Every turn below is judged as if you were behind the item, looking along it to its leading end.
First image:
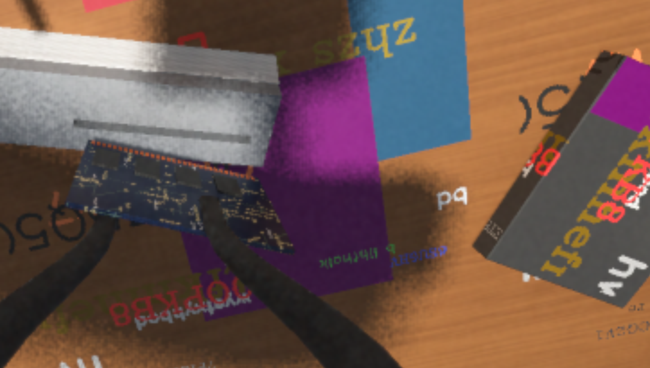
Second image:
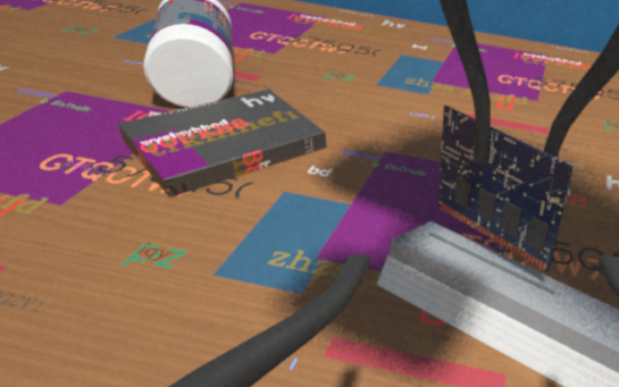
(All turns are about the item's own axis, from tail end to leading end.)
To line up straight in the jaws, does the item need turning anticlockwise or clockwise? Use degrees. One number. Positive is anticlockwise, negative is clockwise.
13
